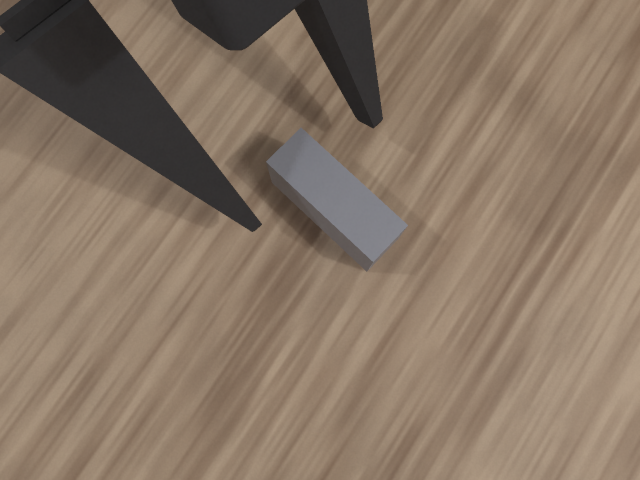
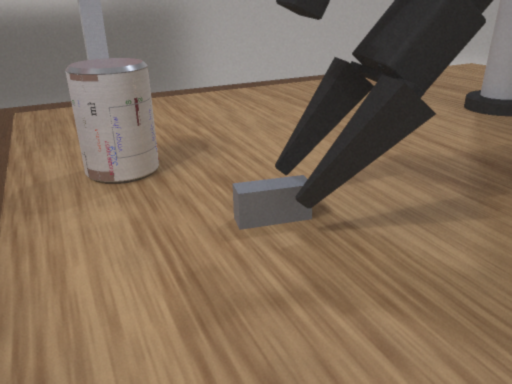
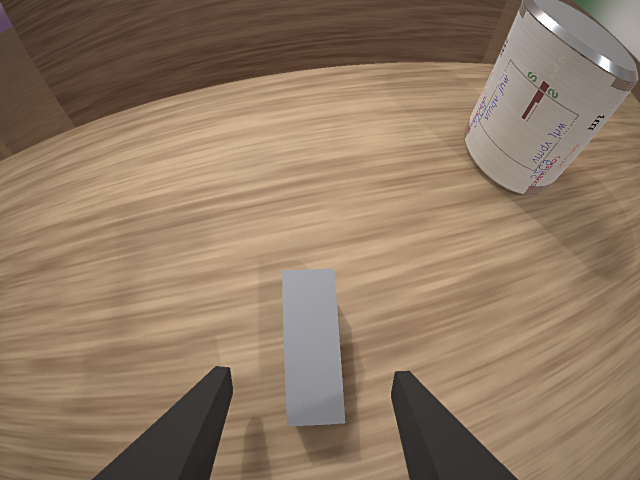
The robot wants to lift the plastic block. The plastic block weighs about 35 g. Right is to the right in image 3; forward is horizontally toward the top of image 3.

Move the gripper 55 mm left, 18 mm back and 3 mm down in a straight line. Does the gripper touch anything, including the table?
Yes
